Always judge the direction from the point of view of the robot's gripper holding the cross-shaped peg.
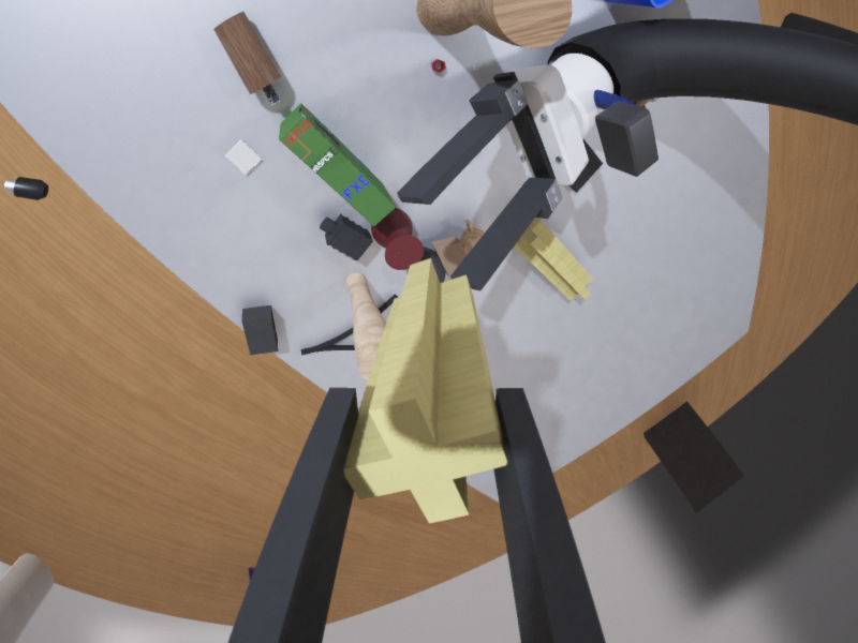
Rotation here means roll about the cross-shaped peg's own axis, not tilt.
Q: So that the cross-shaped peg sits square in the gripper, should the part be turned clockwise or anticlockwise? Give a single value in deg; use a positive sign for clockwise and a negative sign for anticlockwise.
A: +19
